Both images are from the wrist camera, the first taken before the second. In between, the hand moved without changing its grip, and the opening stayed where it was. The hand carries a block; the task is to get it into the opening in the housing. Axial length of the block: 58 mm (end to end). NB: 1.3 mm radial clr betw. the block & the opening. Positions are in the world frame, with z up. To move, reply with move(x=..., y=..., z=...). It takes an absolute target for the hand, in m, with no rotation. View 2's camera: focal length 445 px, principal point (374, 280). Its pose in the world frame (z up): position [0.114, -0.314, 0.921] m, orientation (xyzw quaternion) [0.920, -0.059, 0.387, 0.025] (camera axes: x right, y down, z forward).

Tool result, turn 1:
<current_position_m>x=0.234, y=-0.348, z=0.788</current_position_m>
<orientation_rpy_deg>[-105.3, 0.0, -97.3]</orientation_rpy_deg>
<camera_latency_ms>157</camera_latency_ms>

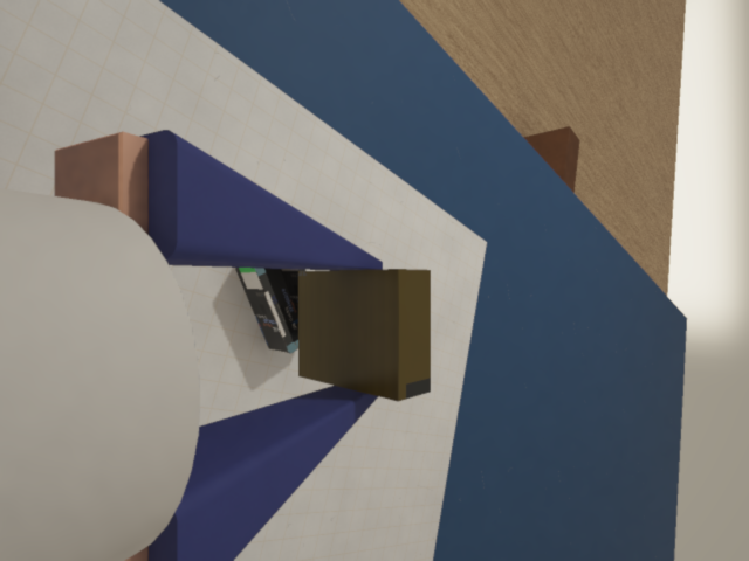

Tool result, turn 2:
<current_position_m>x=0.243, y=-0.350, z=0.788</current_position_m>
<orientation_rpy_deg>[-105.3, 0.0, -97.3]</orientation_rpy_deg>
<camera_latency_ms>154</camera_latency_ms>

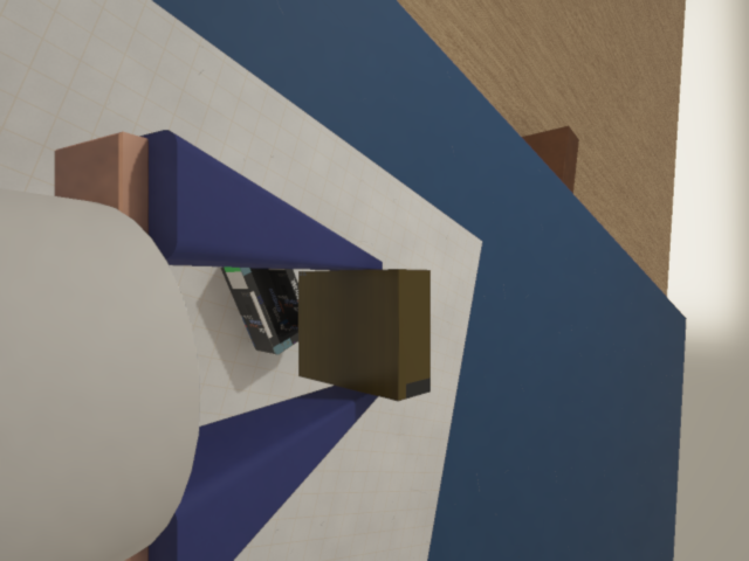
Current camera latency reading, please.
154 ms
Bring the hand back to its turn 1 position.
move(x=0.234, y=-0.348, z=0.788)
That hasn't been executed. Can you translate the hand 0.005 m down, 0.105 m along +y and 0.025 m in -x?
move(x=0.218, y=-0.245, z=0.783)
